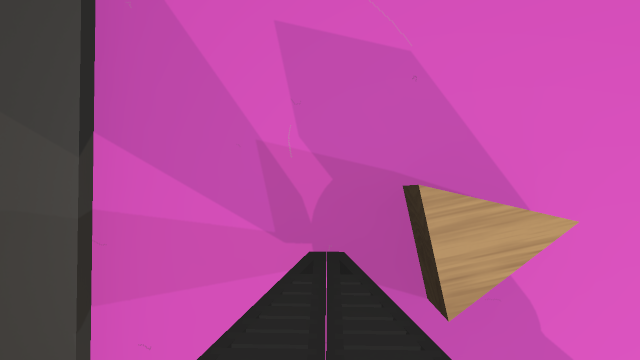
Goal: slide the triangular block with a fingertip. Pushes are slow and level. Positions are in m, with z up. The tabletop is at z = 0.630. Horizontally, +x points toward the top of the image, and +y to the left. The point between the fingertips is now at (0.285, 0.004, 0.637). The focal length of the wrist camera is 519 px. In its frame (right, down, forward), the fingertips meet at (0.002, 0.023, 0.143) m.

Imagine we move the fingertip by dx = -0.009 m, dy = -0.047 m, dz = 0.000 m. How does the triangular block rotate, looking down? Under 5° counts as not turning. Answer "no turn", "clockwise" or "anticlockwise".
anticlockwise

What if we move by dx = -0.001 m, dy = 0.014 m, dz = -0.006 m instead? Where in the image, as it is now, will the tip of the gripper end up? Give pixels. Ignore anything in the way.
(276, 263)

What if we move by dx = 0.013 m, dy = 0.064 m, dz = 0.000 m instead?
(96, 218)
